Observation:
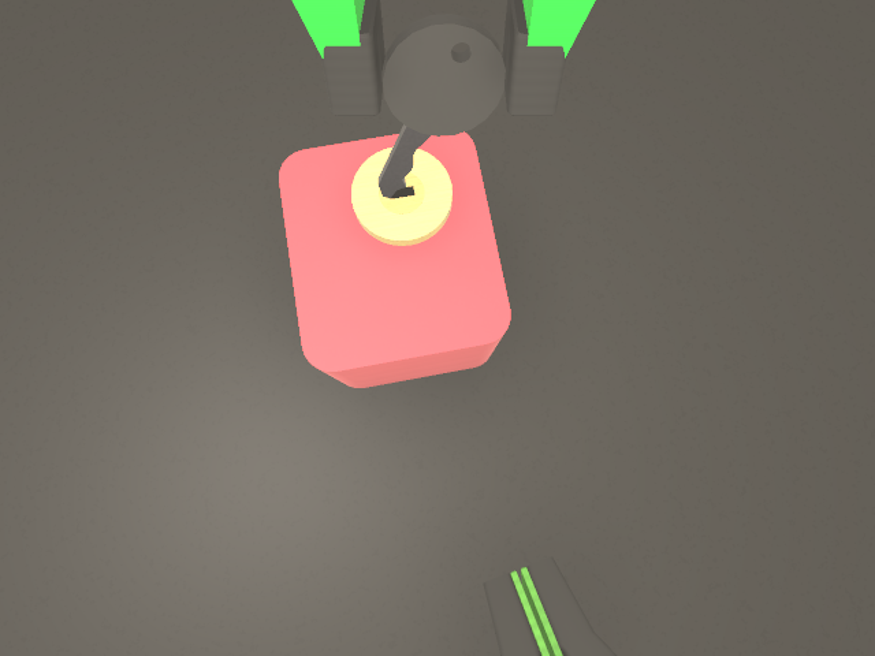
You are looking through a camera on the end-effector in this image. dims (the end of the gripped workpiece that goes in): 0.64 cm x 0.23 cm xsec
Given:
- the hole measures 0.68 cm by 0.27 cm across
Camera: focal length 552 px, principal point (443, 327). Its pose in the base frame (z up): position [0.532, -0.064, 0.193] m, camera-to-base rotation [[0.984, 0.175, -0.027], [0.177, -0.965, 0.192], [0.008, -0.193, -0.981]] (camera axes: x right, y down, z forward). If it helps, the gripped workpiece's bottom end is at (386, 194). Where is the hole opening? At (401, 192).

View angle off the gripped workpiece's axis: 50 degrees
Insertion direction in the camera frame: [-0.01, 0.19, 0.98]
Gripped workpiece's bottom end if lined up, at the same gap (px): (398, 170)
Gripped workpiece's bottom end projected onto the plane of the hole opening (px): (390, 214)
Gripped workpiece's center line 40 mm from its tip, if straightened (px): (364, 94)

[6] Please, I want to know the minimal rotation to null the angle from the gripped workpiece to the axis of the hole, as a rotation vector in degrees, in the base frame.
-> [26, -21, 0]

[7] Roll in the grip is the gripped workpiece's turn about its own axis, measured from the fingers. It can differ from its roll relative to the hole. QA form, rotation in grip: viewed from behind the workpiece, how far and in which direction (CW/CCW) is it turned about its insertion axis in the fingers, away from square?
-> 5° CCW

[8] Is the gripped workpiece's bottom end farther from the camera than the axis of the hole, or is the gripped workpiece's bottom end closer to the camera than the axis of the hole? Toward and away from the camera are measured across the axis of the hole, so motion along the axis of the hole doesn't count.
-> Closer

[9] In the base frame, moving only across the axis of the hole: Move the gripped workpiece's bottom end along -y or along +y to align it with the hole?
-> +y

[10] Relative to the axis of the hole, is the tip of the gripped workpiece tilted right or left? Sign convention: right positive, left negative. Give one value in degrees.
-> -29

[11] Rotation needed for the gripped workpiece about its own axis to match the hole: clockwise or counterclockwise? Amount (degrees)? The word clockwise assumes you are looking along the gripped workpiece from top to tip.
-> Counterclockwise, 11 degrees

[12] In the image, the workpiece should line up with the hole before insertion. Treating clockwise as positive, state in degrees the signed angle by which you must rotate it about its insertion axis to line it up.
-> -11°

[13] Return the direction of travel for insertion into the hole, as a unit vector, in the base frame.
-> [0.00, 0.00, -1.00]

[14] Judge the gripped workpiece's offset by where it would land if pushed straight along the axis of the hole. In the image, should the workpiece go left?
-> No

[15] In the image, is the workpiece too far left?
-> Yes

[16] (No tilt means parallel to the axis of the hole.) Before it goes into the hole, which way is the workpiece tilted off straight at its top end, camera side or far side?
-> Far side

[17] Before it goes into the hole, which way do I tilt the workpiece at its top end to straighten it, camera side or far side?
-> Camera side

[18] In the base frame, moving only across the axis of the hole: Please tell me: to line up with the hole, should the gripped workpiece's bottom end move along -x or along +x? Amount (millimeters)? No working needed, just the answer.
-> +x, 2 mm
